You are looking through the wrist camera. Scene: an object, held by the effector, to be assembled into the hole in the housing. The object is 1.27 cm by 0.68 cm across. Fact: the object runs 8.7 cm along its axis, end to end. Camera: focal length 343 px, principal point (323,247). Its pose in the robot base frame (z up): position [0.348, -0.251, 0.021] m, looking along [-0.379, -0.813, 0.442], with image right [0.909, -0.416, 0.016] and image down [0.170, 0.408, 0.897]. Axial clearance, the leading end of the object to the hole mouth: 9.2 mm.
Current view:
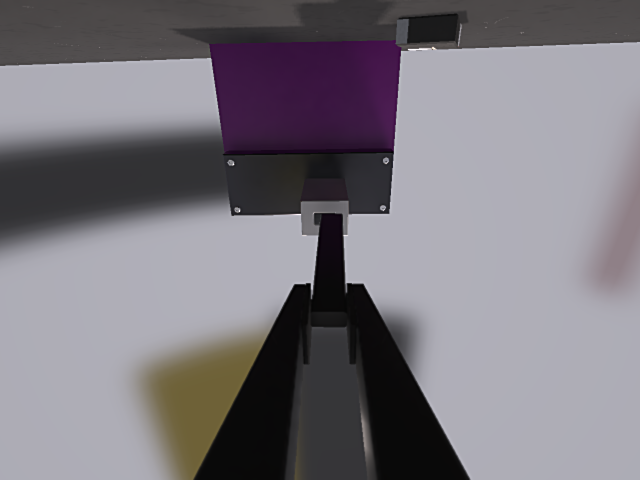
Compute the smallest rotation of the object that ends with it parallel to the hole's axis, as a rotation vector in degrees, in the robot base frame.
[-2, 1, -2]

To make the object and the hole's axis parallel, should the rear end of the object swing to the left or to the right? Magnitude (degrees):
right, 2 deg

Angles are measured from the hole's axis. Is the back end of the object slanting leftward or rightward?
It slants leftward.

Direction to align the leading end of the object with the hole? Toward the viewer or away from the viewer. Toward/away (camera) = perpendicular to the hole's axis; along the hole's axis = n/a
away

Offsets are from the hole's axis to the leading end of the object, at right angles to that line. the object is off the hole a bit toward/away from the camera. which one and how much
toward, 3 mm

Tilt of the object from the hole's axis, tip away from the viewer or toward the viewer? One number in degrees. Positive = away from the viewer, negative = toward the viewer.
-2

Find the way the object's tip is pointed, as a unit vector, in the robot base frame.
[-0.38, -0.92, -0.04]

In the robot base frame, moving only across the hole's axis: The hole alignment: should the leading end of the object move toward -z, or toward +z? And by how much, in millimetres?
+z, 3 mm

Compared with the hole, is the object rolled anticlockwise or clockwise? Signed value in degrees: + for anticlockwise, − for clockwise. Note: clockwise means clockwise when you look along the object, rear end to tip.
0

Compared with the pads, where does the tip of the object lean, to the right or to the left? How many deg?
right, 2 deg

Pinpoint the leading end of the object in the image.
(331,218)

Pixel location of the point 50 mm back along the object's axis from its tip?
(330,264)

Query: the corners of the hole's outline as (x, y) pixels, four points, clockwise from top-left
(313,212), (336,212), (336,224), (313,224)

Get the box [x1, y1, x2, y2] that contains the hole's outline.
[313, 212, 336, 224]

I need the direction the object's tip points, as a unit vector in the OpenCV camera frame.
[0.03, -0.48, 0.88]

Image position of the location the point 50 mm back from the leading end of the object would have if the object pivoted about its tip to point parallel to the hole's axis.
(333,260)

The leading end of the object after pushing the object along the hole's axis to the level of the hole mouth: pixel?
(331,213)
